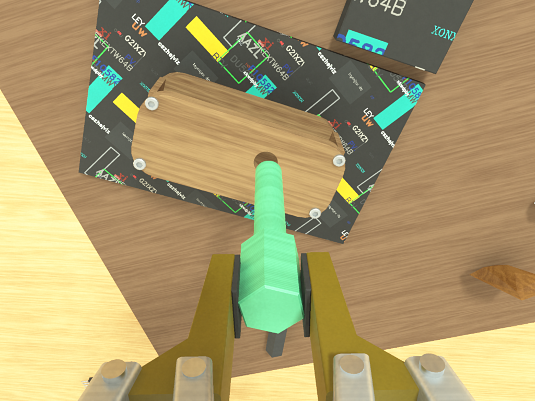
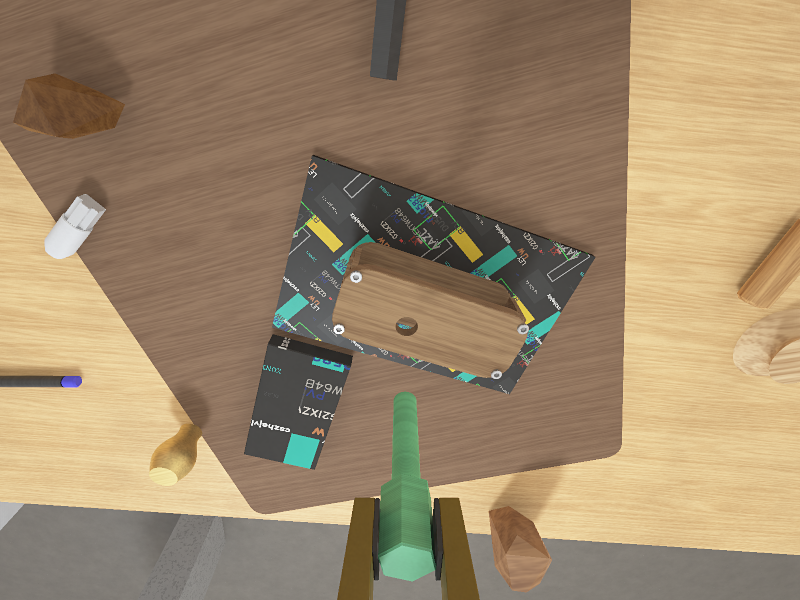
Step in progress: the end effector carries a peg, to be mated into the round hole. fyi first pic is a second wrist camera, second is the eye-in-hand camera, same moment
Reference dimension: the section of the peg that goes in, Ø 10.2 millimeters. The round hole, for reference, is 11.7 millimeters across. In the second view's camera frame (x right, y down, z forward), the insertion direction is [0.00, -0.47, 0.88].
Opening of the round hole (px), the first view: [265, 162]
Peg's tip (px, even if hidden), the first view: [268, 171]
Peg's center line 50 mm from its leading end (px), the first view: [270, 255]
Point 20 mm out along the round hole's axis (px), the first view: [265, 182]
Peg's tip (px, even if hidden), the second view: [404, 399]
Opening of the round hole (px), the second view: [406, 326]
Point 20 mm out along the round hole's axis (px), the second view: [407, 349]
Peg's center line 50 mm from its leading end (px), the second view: [406, 497]
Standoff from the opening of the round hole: 38.0 mm
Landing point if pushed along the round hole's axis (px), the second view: [404, 350]
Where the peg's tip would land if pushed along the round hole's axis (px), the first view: [268, 133]
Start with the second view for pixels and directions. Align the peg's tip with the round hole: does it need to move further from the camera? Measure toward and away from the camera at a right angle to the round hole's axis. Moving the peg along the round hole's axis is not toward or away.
No
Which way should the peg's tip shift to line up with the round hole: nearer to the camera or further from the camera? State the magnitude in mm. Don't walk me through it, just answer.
Nearer, 14.8 mm
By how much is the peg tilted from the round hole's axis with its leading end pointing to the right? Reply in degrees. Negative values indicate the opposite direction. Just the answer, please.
0
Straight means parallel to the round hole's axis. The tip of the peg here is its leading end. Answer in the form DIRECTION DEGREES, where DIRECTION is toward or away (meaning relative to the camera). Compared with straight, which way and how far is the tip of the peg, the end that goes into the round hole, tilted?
away 3
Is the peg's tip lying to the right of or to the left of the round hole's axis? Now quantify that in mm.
Left, 1.8 mm
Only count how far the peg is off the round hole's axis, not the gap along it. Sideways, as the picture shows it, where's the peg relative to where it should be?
Too far left
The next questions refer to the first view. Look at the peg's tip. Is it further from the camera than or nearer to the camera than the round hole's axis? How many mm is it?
Nearer, 14.9 mm
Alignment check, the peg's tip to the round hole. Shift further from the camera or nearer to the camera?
Further
